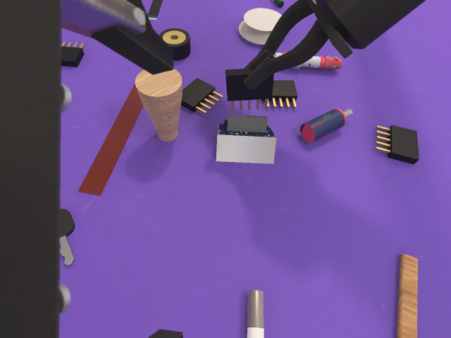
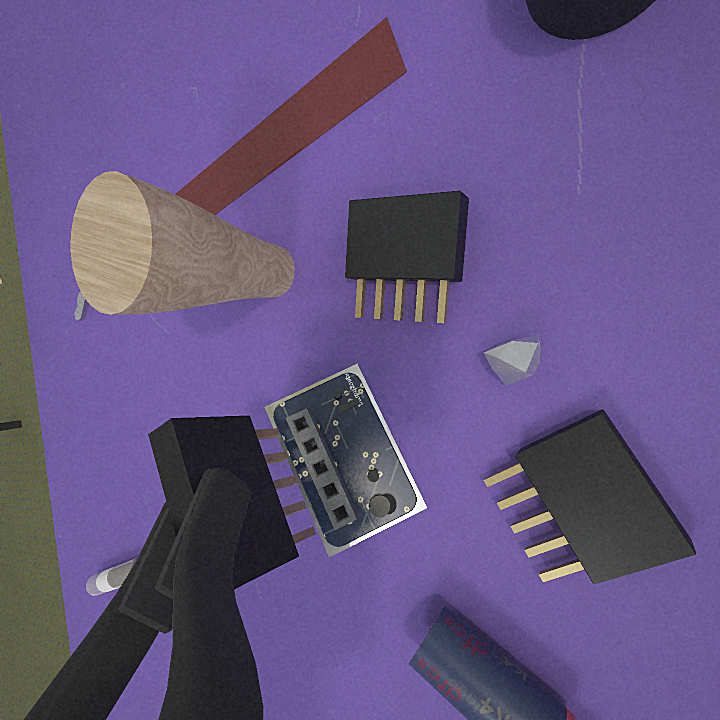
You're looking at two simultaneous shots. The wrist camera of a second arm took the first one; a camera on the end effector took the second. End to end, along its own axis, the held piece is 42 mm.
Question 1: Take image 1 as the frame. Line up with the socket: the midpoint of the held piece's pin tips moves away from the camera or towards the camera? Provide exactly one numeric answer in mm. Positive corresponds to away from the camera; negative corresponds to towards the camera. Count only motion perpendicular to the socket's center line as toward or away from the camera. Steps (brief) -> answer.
Leading end at [249, 109], socket at [247, 116]
Gap along the axis ≈ 9.0 mm
Pushed straight in, it lands at [248, 118]
Its miss has a component of 1.9 px towards the camera
Scale that way ≈ 0.23 px/mm
Offset = 1.9 / 0.23 = 8.3 mm
Final answer: 8.3
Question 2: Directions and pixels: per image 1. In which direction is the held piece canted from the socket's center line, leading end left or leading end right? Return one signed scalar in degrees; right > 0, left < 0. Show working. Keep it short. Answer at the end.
Leading end at [249, 109]
30 mm back along its center line: [249, 82]
If it were straight, that would be at [252, 76]
The difference has a component of 2.2 px left
At about 1.1 px/mm, that's 2.2 / 1.1 = 2.0 mm
Its back end leans asin(2.0 / 30) = 4° that way, so its leading end points right
Final answer: 4
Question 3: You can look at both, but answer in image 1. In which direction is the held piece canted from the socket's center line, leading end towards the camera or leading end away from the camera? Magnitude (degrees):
Away, 29 deg
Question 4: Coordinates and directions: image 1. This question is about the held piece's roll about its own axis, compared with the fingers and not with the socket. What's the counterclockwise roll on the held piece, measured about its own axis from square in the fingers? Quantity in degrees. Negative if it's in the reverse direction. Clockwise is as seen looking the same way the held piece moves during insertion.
-3
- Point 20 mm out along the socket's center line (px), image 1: [249, 96]
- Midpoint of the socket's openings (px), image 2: [320, 467]
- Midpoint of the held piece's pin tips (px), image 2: [293, 480]
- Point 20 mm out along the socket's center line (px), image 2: [313, 469]
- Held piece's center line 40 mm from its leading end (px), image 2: [187, 507]
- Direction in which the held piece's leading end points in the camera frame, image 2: [0.48, 0.09, 0.87]
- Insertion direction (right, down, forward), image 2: [0.01, 0.21, 0.98]
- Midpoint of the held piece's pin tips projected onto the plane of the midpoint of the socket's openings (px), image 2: [297, 478]
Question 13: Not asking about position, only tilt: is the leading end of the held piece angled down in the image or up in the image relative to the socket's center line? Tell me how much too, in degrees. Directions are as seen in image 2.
Up, 5 deg
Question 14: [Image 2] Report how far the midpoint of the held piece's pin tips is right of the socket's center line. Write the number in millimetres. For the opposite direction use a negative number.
-7.5
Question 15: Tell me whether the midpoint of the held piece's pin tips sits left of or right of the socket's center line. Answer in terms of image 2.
Left
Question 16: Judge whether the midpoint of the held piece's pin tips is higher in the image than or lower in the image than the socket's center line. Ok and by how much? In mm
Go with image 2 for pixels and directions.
Lower, 3.6 mm
